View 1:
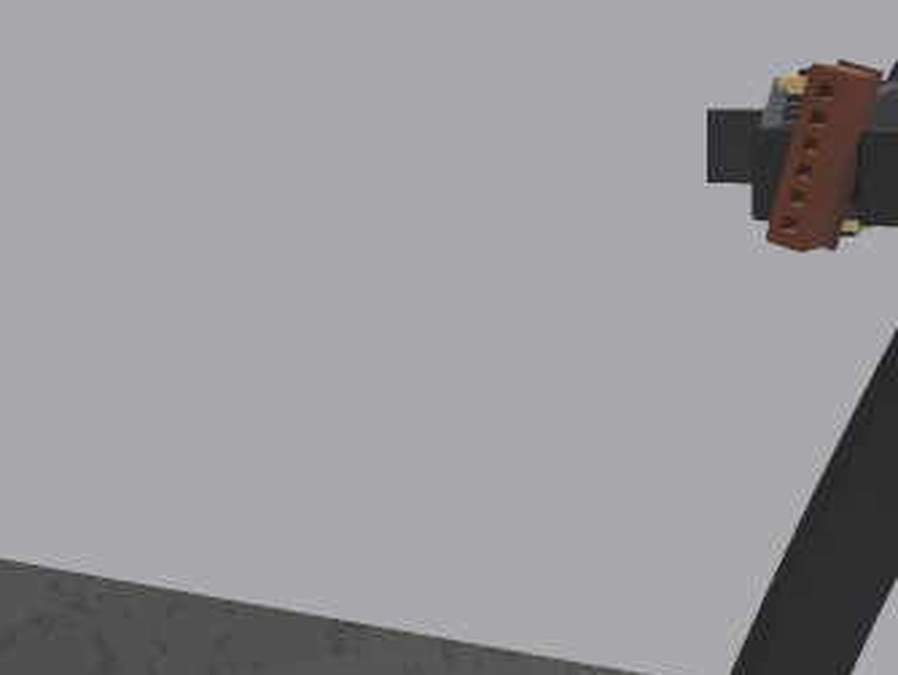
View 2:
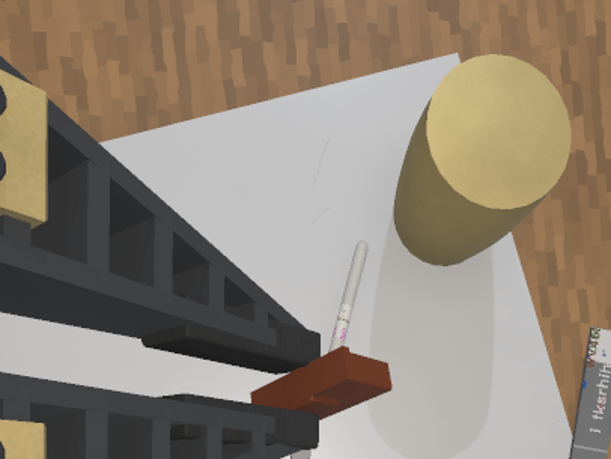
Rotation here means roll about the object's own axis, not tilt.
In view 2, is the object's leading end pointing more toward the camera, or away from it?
Away
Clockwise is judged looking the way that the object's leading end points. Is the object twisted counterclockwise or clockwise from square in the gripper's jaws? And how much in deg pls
14 degrees counterclockwise
